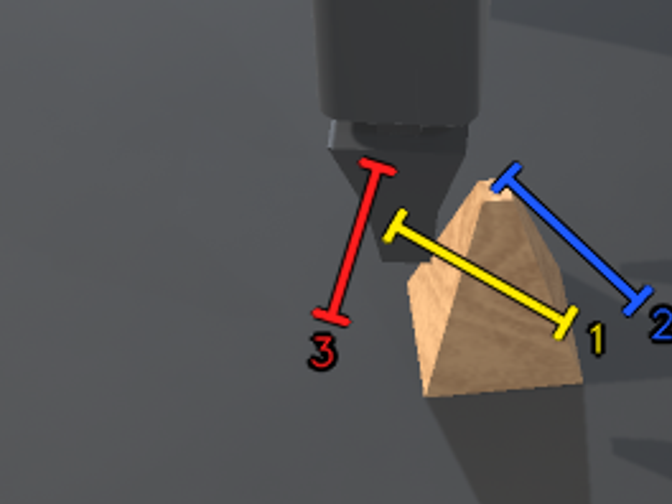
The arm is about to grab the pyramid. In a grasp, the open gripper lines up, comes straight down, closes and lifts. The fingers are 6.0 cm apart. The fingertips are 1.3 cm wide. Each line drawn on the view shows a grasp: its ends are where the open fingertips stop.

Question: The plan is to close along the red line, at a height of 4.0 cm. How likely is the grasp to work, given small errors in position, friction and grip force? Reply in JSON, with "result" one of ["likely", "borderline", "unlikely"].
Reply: {"result": "unlikely"}
